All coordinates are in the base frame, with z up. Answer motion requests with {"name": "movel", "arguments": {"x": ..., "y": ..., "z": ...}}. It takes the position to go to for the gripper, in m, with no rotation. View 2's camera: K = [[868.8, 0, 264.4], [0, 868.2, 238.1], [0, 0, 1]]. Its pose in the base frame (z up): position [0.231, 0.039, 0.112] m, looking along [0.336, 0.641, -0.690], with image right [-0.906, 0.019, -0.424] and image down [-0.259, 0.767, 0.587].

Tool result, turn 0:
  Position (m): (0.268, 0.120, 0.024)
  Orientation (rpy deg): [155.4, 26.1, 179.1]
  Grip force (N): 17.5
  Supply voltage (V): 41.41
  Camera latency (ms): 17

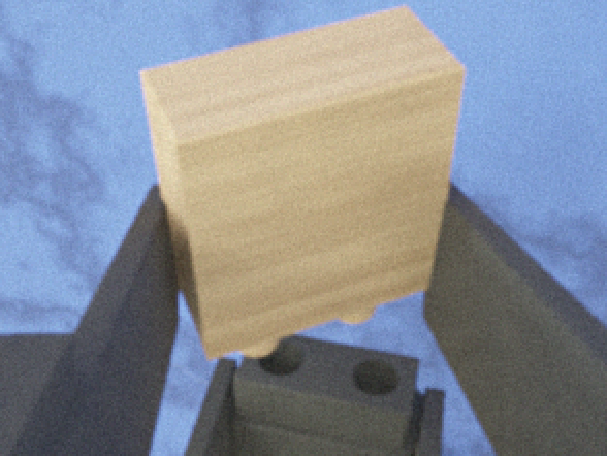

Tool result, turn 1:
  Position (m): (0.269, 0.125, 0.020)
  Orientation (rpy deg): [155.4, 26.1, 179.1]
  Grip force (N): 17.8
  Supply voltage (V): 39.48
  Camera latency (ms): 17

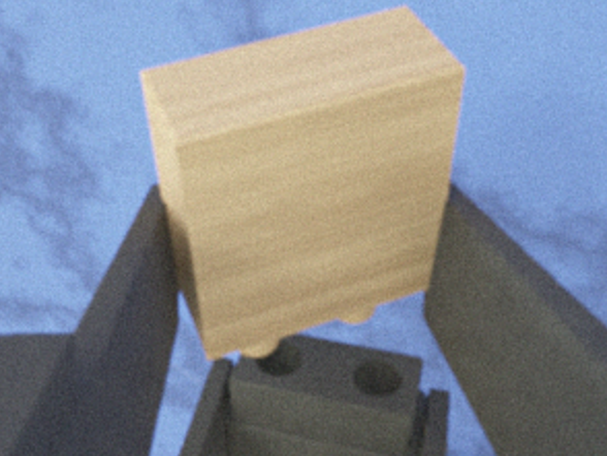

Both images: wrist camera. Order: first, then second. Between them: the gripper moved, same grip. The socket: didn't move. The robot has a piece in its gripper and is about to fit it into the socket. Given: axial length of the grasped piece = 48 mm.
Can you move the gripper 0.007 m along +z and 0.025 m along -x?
{"name": "movel", "arguments": {"x": 0.244, "y": 0.125, "z": 0.027}}
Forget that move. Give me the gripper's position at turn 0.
(0.268, 0.120, 0.024)
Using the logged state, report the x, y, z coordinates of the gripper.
(0.269, 0.125, 0.020)
